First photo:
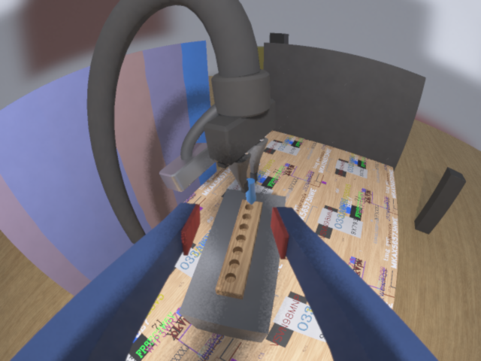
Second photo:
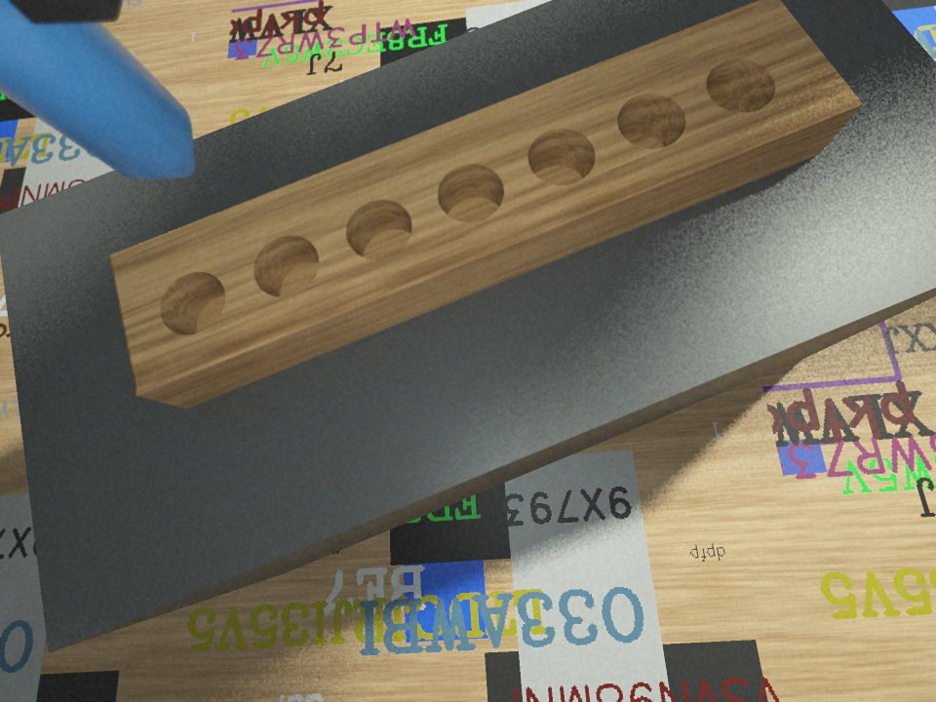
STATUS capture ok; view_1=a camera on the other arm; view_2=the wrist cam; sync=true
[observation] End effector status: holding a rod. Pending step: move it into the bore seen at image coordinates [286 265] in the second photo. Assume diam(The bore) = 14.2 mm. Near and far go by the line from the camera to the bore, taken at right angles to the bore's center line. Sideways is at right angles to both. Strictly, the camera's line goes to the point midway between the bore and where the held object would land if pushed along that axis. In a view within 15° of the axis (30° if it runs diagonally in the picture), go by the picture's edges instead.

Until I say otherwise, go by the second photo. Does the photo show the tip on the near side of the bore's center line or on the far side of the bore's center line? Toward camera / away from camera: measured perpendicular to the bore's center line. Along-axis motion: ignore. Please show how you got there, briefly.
The second photo: tip at (183, 166), bore at (286, 265)
The first photo: tip at (251, 203), bore at (246, 216)
Let g be the gap along the axis, d the offset away from the second photo's camera, and s the offset to the right in the second photo
s ≈ -0.5 mm
In the second photo it looks 21.7 mm out along the axis: 0.58 g + 0.82 d = 21.7
In the first photo it looks 7.0 mm across the axis (right is positive): 0.98 d + 0.22 s = 7.0
Solving: g = 27.2 mm, d = 7.3 mm
Final answer: Far side

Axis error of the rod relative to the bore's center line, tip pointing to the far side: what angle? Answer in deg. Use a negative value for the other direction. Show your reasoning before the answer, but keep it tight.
Tip at (183, 166)
20 mm back along its center line: (79, 79)
If it were straight, that would be at (82, 65)
The difference has a component of 7.8 px to the near side
At about 5.91 px/mm, that's 7.8 / 5.91 = 1.3 mm
Its top leans asin(1.3 / 20) = 4° that way, so its tip points to the far side
Final answer: 4

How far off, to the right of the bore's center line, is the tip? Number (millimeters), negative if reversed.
-0.5

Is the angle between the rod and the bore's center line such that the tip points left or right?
Right
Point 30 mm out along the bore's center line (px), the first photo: (246, 203)
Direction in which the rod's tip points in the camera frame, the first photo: [0.10, 0.80, 0.59]
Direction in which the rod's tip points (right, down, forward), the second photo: [0.09, 0.18, 0.98]
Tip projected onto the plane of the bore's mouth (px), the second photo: (263, 246)
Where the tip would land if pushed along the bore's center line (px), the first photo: (251, 215)

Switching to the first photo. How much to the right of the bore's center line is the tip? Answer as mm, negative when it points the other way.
7.0

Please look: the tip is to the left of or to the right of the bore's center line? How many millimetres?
Right, 7.0 mm
